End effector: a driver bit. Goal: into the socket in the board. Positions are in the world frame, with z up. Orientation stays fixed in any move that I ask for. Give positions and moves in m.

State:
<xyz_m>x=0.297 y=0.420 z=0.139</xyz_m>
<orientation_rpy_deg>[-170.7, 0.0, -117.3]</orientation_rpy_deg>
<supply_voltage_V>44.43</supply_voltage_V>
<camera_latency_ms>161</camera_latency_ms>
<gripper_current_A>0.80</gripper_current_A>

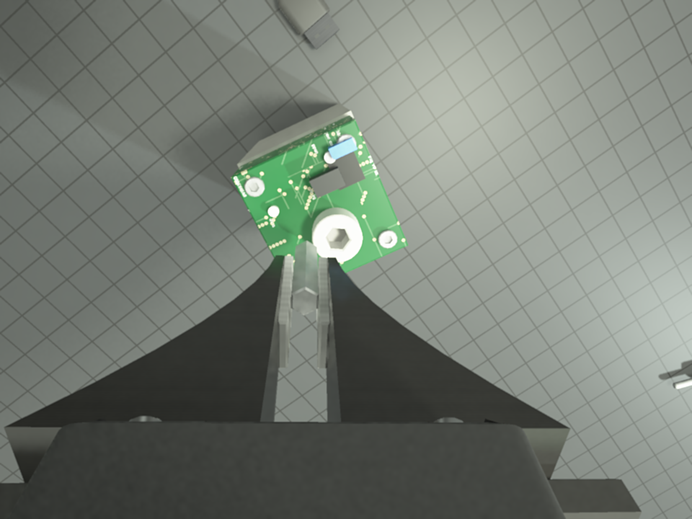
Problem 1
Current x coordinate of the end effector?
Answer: 0.297
